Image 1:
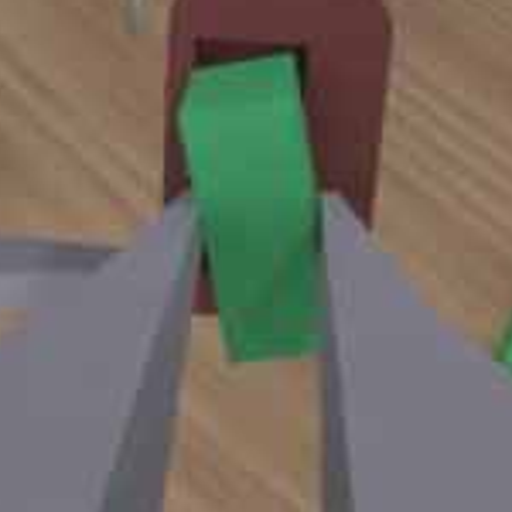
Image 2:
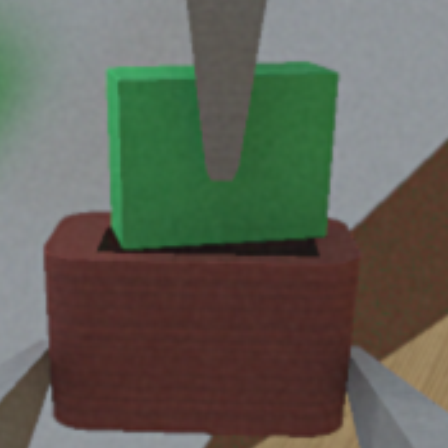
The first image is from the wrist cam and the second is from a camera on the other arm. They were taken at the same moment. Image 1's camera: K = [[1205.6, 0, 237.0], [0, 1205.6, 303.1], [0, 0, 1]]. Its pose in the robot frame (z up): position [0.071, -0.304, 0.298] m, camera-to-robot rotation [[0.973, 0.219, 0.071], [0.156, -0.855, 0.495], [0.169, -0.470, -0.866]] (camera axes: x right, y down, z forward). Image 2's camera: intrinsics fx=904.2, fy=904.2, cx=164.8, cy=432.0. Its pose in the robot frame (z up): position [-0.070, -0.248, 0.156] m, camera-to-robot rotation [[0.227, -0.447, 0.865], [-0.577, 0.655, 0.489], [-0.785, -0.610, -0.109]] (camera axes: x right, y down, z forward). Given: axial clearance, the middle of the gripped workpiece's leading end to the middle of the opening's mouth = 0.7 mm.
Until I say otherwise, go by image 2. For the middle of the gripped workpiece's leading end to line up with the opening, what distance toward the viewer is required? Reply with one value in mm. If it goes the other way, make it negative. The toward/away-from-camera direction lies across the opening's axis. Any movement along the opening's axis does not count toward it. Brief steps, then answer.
Image 2: leading end at (216, 232), opening at (208, 241)
Image 1: leading end at (264, 176), opening at (244, 164)
Let g be the gap along the axis, d the offset away from image 2's camera, and s the offset to the right in image 2
s ≈ 1.4 mm
In image 2 it looks 1.5 mm out along the axis: 0.96 g + 0.27 d = 1.5
In image 1 it looks 3.2 mm across the axis (right is positive): 1.0 d + 0.01 s = 3.2
Solving: g = 0.7 mm, d = 3.2 mm
Answer: 3.2
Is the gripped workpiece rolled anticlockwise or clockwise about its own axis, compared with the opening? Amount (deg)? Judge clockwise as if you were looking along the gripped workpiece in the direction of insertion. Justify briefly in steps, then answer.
Across its leading end, its midline runs from (117, 238) to (312, 226)
Matched to the opening, that would run from (116, 231) to (317, 233)
So it's rolled about 14° anticlockwise
Answer: 14° anticlockwise
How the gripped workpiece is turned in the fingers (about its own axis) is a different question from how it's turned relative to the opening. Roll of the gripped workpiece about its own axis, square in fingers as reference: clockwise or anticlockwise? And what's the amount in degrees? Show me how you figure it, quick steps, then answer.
Across its leading end, its midline runs from (117, 238) to (312, 226)
Square in the fingers, that would run from (116, 232) to (317, 232)
So it's rolled about 12° anticlockwise
Answer: 12° anticlockwise
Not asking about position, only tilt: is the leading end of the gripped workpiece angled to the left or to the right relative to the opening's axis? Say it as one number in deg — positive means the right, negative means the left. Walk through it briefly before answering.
Leading end at (216, 232)
10 mm back along its center line: (217, 174)
If it were straight, that would be at (218, 173)
The difference has a component of 0.6 px to the left
At about 5.94 px/mm, that's 0.6 / 5.94 = 0.1 mm
Its back end leans asin(0.1 / 10) = 1° that way, so its leading end points to the right
Answer: 1
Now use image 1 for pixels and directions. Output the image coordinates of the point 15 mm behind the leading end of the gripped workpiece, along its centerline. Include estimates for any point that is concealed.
(261, 209)
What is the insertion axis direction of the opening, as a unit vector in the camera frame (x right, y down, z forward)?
[0.03, -0.41, 0.91]
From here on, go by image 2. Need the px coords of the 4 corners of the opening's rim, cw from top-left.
(107, 226), (312, 230), (320, 257), (95, 252)
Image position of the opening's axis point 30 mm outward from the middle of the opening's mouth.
(213, 51)
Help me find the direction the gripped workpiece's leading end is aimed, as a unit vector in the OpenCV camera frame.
[0.01, 0.88, 0.48]
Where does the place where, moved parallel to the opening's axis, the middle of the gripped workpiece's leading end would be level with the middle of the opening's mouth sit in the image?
(216, 236)
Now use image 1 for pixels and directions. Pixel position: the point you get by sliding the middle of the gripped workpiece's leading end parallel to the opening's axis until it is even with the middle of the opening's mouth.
(264, 174)
